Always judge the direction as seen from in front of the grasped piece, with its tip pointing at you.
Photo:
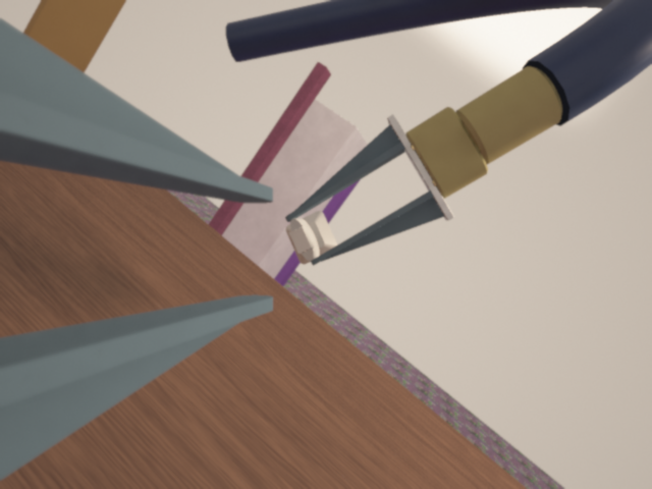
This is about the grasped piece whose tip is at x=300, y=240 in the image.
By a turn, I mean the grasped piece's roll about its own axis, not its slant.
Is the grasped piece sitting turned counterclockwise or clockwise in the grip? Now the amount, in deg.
Clockwise, 6.1°
